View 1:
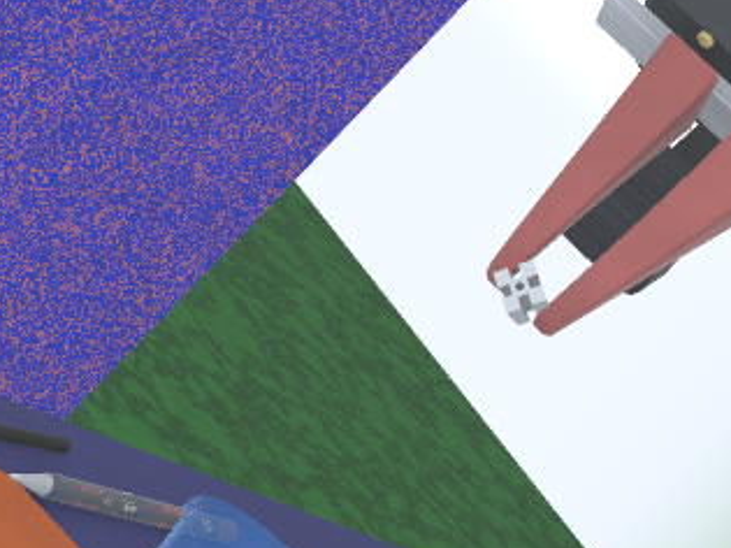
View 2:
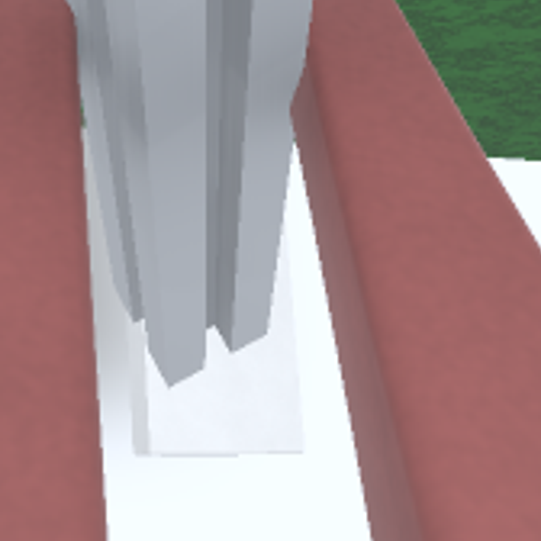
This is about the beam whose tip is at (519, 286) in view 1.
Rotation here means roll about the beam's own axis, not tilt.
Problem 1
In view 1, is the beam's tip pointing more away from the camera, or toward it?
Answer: toward
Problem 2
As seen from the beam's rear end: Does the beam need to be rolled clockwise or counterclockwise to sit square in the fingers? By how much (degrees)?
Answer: clockwise, 26°
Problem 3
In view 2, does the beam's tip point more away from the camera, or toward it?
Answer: away
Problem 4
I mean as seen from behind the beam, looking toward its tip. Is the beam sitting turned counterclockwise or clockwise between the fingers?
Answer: counterclockwise
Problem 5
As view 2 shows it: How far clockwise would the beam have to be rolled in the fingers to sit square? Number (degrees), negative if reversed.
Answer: 26
